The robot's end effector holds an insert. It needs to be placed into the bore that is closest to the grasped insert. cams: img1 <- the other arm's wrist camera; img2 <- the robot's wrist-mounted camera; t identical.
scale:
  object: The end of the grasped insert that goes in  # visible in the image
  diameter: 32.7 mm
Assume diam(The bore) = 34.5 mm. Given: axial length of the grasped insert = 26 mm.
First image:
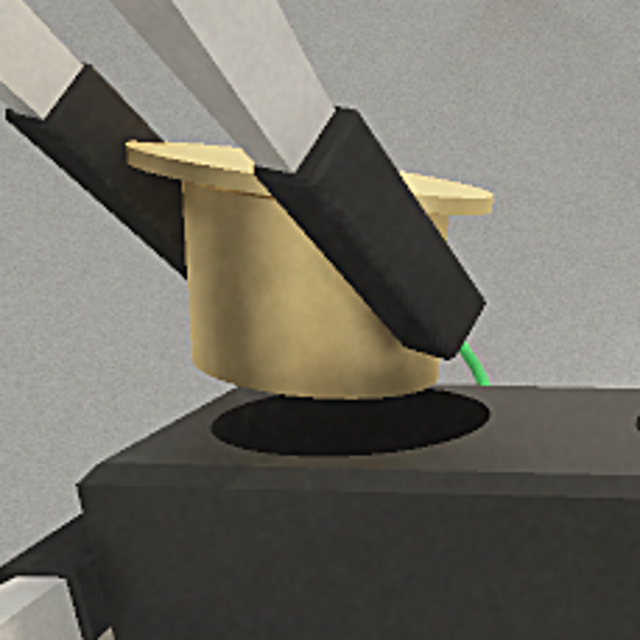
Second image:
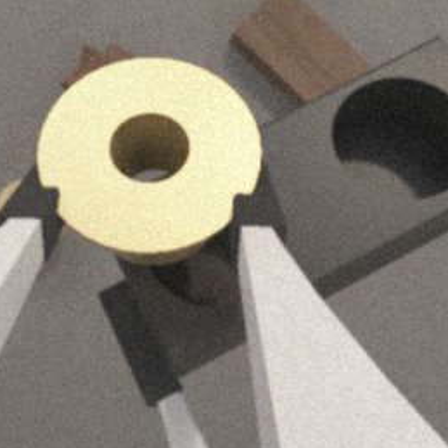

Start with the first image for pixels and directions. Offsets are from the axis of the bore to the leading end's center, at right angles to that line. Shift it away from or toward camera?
Toward

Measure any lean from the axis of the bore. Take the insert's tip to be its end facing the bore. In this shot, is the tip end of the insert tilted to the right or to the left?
It's tilted to the left.

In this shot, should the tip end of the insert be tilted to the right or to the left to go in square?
It should be tilted to the right.

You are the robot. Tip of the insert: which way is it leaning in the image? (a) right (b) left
b

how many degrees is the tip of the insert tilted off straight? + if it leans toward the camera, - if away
-3°

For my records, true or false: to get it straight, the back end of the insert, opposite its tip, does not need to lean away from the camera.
False

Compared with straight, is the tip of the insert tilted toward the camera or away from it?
The tip is tilted 3° away from the camera.

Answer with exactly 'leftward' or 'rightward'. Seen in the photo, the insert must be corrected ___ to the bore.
rightward
